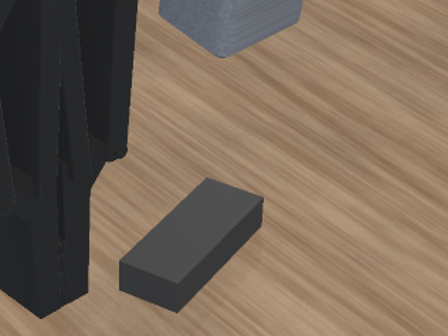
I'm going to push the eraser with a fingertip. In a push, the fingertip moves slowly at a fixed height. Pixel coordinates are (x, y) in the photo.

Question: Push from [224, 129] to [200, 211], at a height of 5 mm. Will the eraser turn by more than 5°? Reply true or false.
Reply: false
